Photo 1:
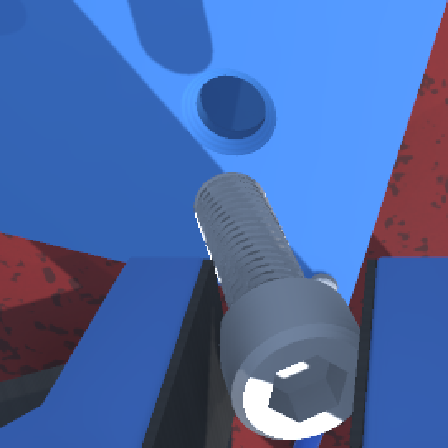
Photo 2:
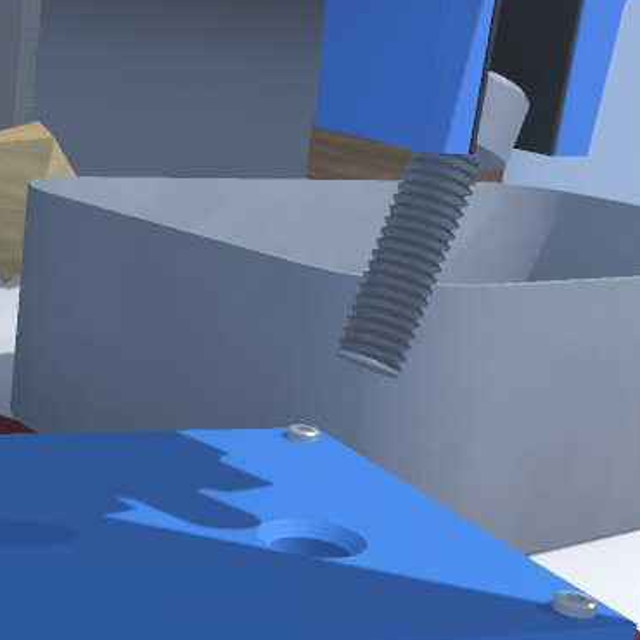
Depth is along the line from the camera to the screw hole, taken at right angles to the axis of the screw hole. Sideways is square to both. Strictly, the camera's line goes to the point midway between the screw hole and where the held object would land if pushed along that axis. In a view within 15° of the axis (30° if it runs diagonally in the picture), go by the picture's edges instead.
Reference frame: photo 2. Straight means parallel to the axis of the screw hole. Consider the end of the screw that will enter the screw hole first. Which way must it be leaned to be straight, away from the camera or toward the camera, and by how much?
Away from the camera, 17°
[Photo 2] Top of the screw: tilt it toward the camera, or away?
Toward
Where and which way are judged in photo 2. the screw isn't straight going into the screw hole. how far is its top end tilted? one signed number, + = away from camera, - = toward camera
+17°
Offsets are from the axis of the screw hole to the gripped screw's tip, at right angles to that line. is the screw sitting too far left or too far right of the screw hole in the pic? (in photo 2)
too far right
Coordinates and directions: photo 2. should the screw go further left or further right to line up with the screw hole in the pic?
further left
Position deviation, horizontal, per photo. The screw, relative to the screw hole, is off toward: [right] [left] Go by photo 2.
Right
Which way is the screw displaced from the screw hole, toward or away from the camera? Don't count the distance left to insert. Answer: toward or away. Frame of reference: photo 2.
away
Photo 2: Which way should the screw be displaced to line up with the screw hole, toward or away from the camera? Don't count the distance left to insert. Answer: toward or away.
toward
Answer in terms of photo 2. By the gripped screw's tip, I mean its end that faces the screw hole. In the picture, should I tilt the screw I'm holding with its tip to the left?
No
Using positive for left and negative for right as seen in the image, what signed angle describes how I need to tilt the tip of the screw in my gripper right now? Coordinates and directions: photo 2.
-14°
